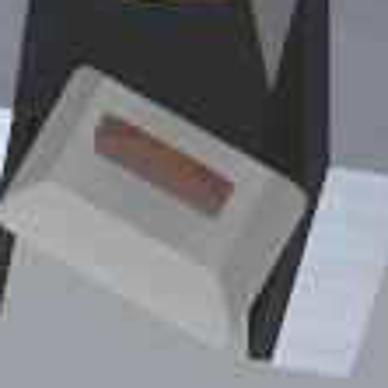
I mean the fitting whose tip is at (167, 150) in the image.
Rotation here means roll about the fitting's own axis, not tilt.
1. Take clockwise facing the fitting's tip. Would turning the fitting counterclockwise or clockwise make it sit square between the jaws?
Counterclockwise
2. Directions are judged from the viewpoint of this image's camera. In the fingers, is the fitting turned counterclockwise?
No
